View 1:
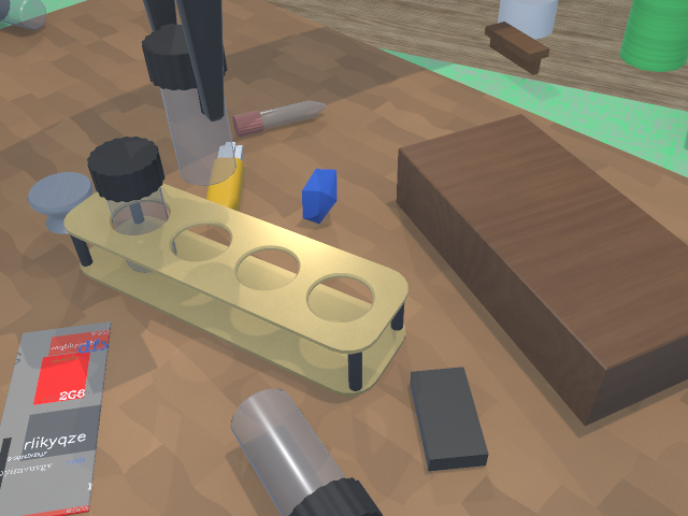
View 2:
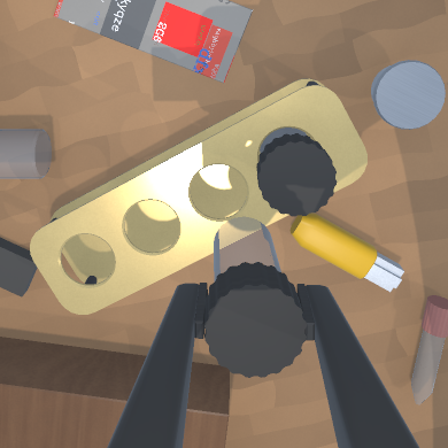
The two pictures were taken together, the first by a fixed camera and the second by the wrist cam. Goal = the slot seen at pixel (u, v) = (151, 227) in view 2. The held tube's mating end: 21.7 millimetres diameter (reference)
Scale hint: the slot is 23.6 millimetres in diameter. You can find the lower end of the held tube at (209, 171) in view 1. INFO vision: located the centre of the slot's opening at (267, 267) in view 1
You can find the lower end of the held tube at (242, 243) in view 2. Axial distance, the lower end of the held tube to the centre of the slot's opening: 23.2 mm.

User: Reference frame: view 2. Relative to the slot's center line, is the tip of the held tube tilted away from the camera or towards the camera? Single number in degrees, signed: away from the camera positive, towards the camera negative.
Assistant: 1
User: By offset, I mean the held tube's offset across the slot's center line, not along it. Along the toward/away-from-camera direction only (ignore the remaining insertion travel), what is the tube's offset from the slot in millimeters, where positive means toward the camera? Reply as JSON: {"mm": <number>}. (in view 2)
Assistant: {"mm": 11}
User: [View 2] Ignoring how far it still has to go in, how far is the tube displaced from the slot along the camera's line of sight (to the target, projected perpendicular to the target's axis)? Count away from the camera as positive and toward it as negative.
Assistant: -11 mm
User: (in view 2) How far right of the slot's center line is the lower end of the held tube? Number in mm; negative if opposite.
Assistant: 37
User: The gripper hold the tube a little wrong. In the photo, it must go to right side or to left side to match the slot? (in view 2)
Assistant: Left side
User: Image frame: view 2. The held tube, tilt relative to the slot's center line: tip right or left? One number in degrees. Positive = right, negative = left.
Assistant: -3
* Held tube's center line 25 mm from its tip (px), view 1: (197, 114)
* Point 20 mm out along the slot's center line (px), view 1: (262, 227)
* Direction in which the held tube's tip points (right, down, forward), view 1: [0.05, 0.76, 0.65]
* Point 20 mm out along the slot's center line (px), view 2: (142, 248)
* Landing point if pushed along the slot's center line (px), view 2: (242, 219)
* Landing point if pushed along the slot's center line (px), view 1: (217, 217)
